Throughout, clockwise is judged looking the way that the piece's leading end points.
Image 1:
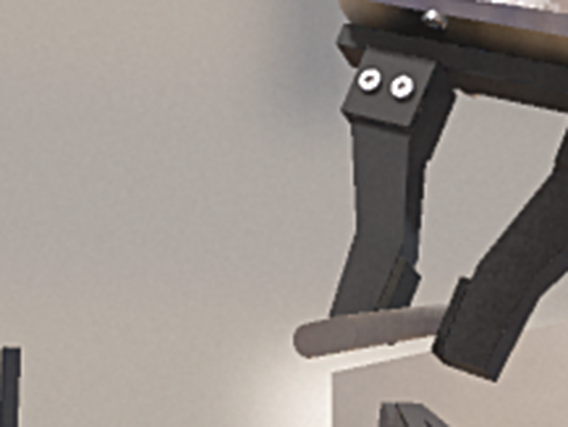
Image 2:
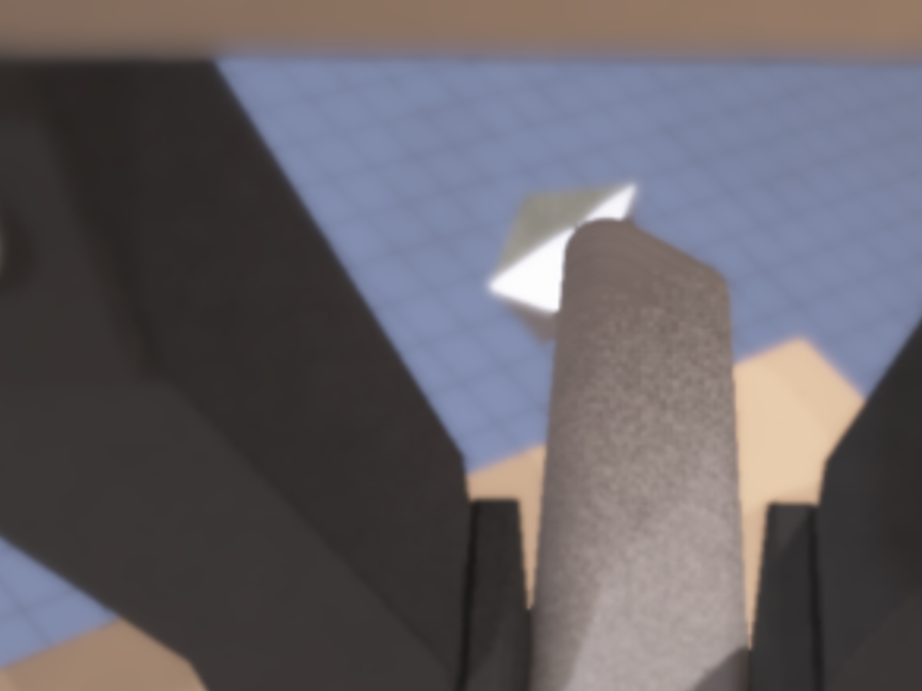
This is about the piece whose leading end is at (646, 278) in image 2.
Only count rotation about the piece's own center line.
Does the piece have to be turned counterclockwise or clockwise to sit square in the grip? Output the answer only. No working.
counterclockwise

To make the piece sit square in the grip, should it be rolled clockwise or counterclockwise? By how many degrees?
30° counterclockwise
